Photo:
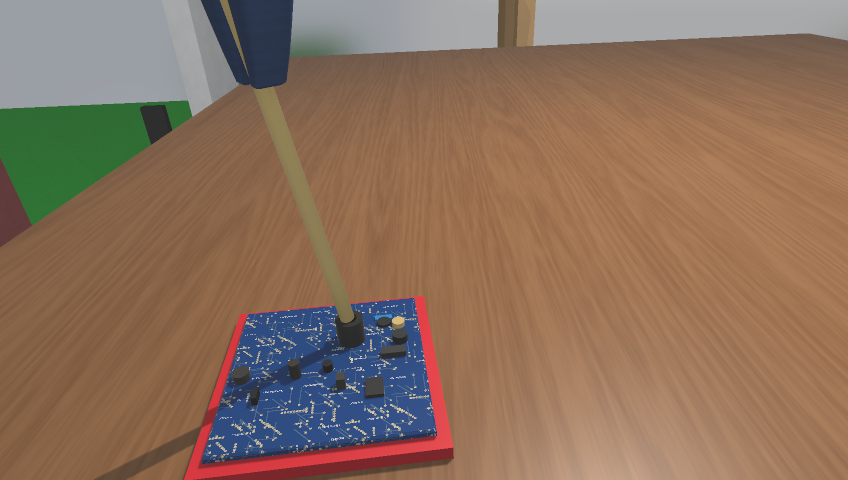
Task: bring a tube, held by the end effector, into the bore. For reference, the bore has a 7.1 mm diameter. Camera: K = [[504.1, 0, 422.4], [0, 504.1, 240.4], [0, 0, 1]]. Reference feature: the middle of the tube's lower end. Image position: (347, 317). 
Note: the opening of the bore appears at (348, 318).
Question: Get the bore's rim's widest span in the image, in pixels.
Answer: 16
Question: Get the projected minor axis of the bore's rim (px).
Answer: 9
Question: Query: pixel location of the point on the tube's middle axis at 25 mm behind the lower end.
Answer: (332, 276)
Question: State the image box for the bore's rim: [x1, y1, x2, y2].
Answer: [340, 313, 356, 323]
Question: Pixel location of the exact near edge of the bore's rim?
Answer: (349, 322)
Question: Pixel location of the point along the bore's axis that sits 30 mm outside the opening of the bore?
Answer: (340, 262)
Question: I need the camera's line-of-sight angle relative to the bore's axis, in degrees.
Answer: 53
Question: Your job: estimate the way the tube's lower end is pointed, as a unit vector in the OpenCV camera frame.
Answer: [0.17, 0.79, 0.58]
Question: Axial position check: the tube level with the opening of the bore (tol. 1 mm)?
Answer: yes
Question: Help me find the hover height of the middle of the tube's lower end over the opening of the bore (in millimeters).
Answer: 0.7
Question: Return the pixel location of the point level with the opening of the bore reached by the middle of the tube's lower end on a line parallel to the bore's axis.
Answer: (347, 319)
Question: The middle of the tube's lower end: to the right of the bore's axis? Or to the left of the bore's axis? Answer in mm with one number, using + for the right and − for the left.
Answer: -0.6
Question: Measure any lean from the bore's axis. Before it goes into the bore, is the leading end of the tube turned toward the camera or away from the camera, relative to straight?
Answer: away
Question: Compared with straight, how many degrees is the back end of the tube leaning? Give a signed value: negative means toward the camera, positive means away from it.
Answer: -6°
